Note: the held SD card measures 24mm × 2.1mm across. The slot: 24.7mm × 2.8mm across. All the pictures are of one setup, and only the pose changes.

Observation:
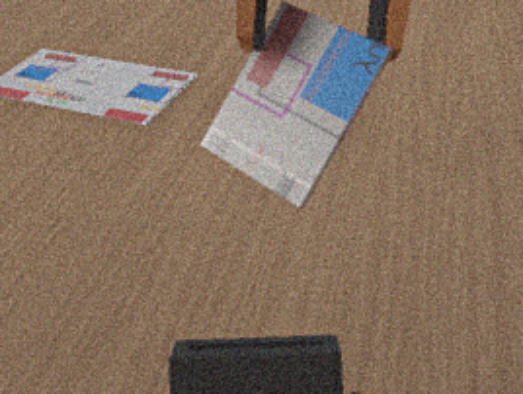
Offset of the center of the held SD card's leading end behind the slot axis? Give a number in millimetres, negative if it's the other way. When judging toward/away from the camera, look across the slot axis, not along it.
-0.2
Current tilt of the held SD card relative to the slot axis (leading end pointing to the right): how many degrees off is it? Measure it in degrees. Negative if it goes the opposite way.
-32
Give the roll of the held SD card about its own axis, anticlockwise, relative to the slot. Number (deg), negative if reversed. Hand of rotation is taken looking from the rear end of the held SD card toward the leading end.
-27
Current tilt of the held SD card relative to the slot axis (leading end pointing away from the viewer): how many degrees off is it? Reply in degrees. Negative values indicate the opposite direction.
0
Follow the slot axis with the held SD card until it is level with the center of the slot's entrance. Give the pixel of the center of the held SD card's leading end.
[256, 345]

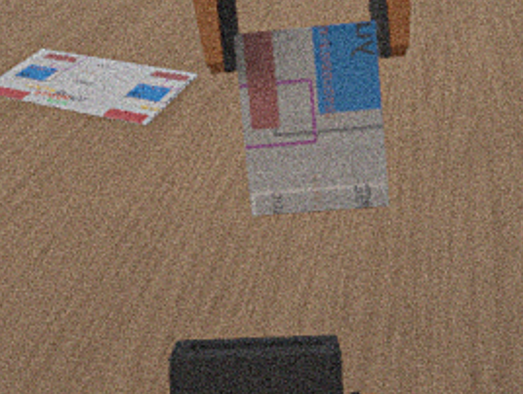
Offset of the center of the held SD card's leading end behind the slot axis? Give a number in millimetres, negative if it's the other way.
-4.9
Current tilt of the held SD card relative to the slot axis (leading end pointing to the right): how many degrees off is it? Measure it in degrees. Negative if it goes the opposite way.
3
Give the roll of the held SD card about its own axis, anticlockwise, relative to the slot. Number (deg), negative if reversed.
-3
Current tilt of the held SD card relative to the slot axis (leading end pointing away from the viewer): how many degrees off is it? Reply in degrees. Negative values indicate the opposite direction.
6
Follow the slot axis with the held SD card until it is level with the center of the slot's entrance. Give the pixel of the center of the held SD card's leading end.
[325, 352]

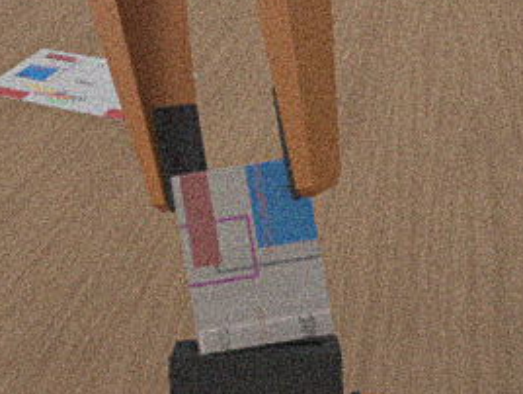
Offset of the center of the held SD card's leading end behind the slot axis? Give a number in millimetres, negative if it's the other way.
-3.5
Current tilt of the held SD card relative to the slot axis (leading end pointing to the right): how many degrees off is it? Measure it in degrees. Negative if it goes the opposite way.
7
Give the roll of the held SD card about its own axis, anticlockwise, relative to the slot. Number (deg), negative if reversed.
-1
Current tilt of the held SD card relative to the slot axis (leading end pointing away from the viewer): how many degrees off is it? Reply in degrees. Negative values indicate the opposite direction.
0
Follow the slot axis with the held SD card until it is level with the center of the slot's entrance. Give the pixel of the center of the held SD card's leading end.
[267, 351]

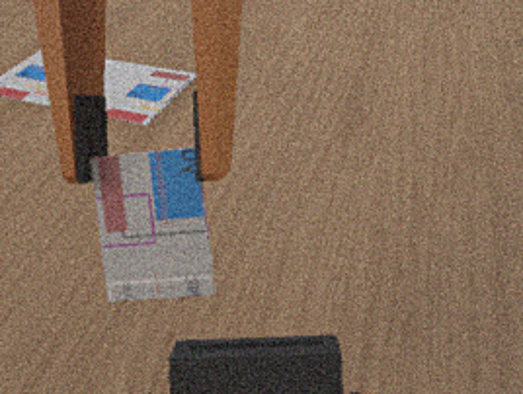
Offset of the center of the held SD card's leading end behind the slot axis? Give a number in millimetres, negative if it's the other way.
24.3
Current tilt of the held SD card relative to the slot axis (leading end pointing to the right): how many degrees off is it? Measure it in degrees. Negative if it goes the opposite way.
4
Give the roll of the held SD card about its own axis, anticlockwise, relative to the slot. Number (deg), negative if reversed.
-8
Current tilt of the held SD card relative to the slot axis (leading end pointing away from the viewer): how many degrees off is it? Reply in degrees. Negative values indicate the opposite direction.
1
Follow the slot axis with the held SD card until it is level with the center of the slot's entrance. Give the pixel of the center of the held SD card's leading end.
[162, 312]

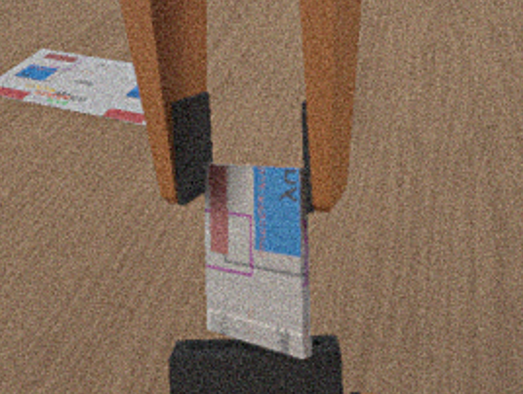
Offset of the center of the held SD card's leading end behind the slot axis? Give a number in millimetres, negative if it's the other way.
-2.0
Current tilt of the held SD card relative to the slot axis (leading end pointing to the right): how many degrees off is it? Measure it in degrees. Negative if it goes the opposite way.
-1
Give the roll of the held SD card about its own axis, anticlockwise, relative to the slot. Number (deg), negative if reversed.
-42
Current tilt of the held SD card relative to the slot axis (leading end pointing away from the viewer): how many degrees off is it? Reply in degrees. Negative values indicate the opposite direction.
-1
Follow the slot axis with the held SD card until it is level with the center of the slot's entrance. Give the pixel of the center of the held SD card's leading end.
[256, 348]

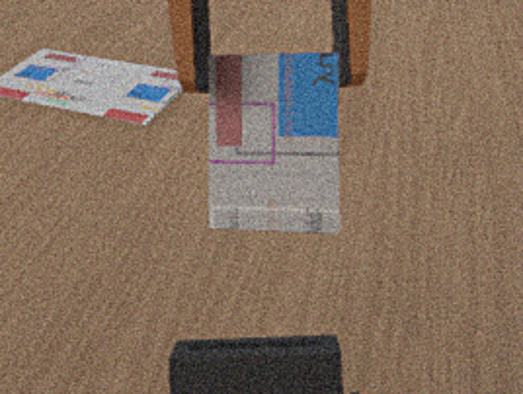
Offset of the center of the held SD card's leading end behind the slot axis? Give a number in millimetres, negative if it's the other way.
-1.6
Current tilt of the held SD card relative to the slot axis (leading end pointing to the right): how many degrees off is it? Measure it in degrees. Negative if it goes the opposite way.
-2
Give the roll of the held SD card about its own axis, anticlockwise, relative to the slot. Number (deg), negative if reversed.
-13
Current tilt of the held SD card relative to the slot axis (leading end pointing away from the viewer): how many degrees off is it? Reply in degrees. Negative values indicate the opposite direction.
0
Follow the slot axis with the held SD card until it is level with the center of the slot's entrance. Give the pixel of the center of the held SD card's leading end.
[278, 347]

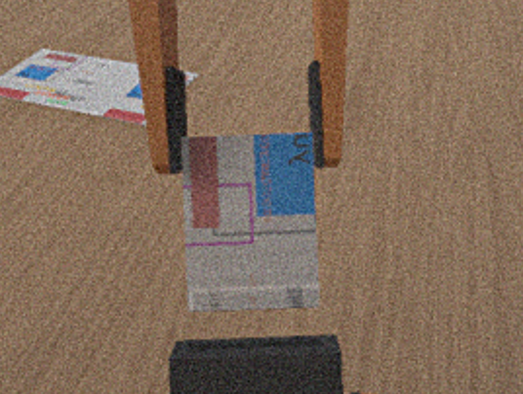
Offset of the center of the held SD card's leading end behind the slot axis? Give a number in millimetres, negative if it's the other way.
0.0
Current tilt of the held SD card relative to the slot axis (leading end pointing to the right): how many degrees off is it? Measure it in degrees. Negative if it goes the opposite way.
0
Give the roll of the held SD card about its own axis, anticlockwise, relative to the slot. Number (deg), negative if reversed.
0
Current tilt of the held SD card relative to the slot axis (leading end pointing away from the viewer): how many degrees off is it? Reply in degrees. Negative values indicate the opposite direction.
0
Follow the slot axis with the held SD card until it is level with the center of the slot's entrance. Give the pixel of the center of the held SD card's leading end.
[255, 344]

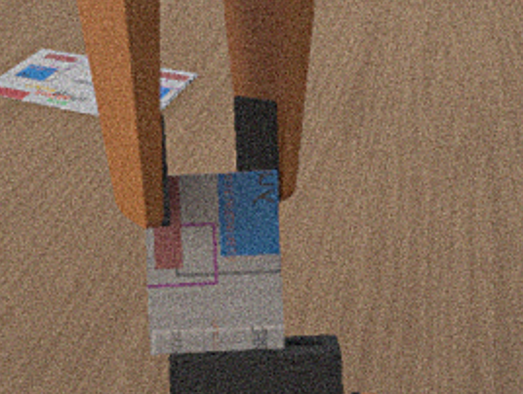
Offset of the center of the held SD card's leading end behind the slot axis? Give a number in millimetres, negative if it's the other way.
-1.7
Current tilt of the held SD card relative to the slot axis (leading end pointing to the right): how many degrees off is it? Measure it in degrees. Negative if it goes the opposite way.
0
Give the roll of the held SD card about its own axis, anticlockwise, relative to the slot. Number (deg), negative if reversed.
2
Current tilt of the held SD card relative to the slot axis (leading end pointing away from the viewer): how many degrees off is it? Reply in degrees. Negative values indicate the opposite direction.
0
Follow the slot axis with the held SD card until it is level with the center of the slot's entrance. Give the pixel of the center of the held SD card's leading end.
[217, 350]
